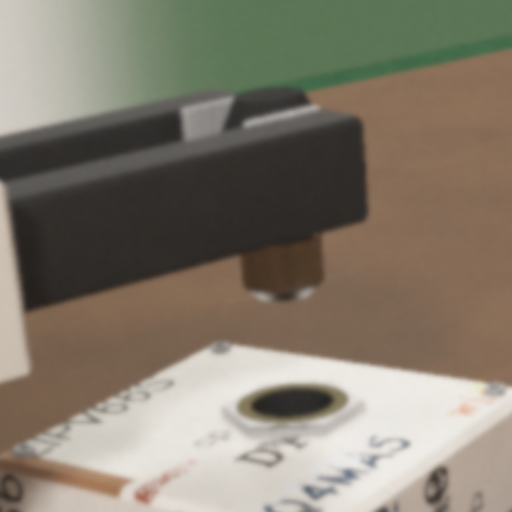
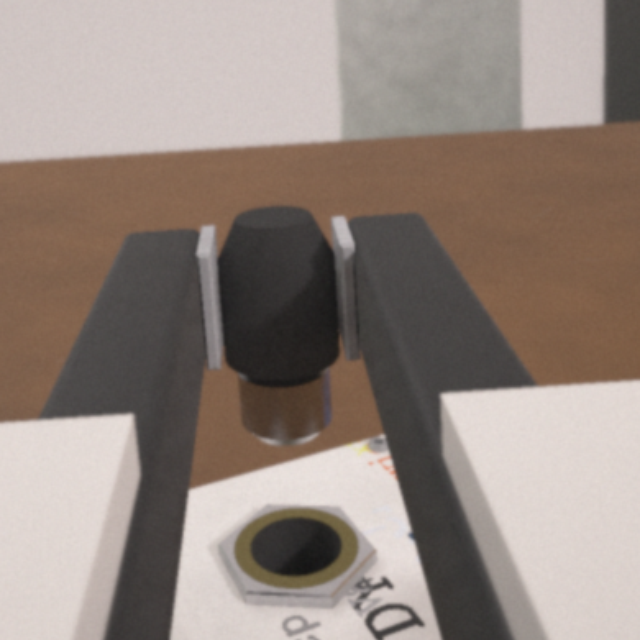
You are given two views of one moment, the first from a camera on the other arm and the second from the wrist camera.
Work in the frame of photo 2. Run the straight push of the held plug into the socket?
Yes. It's lined up and straight, so push it straight in.
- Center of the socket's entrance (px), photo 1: (292, 402)
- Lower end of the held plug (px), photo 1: (284, 292)
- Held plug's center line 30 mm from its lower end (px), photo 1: (272, 137)
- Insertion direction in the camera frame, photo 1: [0.12, 0.92, 0.37]
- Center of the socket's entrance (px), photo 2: (296, 545)
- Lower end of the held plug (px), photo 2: (287, 428)
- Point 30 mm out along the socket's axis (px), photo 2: (284, 389)
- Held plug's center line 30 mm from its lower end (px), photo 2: (276, 263)
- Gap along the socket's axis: 22.6 mm
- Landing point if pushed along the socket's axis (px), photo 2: (296, 544)
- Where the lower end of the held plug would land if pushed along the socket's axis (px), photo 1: (293, 402)
